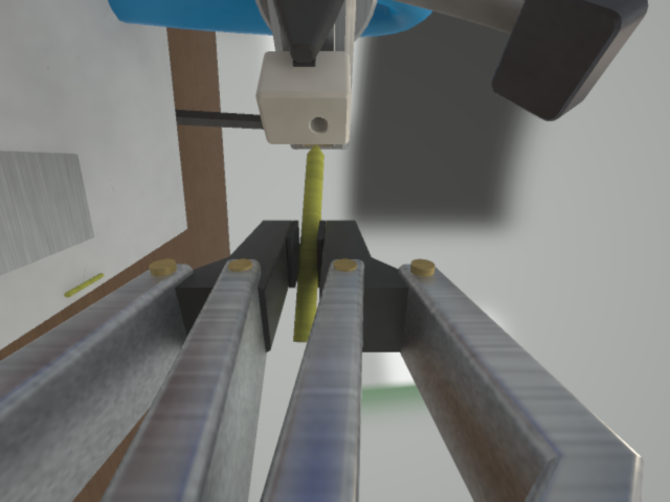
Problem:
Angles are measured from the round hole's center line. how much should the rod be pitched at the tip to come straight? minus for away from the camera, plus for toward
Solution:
-11°
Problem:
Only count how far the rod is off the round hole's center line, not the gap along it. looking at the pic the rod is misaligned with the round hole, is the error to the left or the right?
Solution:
to the left
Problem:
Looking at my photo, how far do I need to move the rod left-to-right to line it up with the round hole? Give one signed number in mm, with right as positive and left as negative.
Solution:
+0.7 mm
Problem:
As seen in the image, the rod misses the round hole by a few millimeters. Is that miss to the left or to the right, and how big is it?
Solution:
To the left, 0.7 mm
